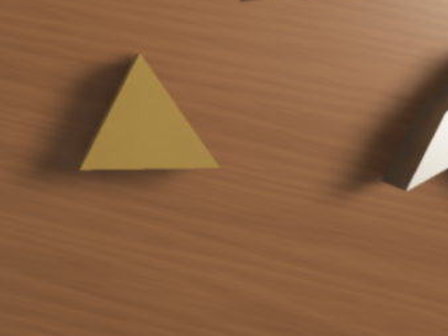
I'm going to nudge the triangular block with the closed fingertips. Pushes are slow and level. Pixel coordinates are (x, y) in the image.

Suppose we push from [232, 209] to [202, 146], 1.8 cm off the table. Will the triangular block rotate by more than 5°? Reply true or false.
true
